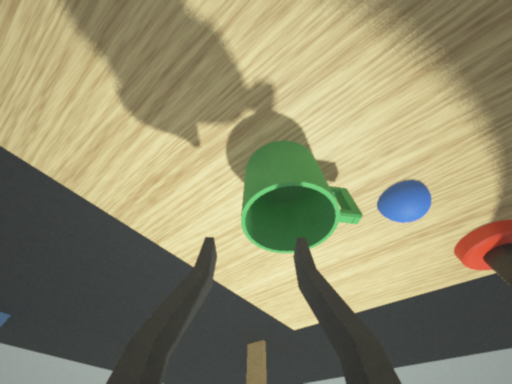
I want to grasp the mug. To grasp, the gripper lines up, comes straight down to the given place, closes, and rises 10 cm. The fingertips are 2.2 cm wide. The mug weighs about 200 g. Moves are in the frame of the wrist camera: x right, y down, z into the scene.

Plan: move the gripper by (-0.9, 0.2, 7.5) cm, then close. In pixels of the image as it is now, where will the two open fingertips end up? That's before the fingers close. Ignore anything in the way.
(221, 229) and (272, 230)

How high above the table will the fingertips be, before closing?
4.8 cm

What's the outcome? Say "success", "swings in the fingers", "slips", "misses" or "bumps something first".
bumps something first

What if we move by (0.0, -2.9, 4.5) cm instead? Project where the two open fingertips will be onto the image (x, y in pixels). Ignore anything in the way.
(225, 202) and (285, 203)

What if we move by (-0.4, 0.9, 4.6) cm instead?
(220, 243) and (280, 243)

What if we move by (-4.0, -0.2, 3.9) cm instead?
(179, 233) and (241, 233)

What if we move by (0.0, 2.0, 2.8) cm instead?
(223, 262) and (288, 262)
